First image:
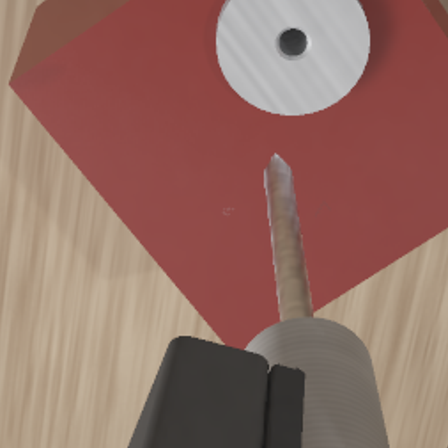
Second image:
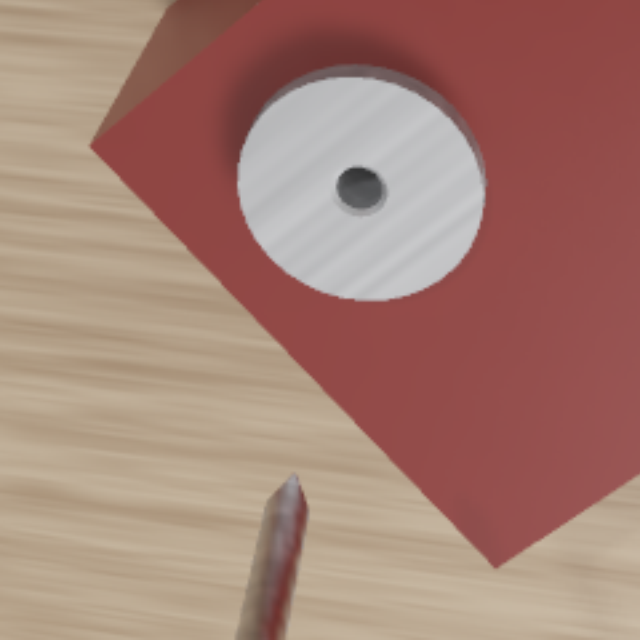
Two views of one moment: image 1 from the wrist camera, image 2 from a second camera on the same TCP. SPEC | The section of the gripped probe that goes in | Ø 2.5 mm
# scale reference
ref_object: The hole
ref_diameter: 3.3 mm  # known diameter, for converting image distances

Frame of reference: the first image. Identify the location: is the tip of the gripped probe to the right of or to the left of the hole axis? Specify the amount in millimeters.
left, 3.1 mm
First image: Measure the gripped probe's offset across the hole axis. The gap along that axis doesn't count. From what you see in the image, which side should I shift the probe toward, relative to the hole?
The right
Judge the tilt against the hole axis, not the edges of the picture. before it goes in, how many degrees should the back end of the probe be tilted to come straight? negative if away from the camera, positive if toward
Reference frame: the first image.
+3°
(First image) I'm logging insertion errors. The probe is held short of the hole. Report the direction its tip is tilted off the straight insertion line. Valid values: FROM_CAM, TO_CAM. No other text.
TO_CAM
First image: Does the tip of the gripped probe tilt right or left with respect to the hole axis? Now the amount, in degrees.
left, 1 degree
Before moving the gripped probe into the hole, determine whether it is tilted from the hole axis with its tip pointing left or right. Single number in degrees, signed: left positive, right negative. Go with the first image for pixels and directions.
1
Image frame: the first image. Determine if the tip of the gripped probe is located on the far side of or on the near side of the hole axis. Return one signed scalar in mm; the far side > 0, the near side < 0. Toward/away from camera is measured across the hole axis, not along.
-0.6
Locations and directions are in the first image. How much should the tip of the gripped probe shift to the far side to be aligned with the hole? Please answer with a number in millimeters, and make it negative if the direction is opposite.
0.6
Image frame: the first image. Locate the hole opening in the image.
(293, 43)
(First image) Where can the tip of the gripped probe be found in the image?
(275, 155)
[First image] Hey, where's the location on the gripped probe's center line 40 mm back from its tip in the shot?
(309, 412)
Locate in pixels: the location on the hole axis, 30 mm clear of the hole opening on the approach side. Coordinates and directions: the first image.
(308, 148)
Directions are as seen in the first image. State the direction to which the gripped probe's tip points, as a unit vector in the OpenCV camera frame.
[-0.10, -0.43, 0.90]
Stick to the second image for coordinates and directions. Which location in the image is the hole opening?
(358, 190)
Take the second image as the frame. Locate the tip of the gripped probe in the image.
(294, 476)
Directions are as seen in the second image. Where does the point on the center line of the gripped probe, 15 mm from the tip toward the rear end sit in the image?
(262, 627)
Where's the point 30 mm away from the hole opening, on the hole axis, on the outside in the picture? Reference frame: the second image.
(296, 409)
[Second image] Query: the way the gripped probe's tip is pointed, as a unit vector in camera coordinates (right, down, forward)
[0.24, -0.27, 0.93]
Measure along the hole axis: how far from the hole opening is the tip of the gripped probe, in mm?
32.1 mm
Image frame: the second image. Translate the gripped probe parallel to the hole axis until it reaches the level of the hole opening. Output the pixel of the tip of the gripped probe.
(361, 230)
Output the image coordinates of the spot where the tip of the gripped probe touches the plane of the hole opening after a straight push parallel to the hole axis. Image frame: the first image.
(265, 41)
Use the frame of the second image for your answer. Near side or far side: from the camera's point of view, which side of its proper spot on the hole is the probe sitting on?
Far side
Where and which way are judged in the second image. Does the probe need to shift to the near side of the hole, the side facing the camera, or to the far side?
near
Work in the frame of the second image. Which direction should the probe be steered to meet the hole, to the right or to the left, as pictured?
It should be steered to the left.
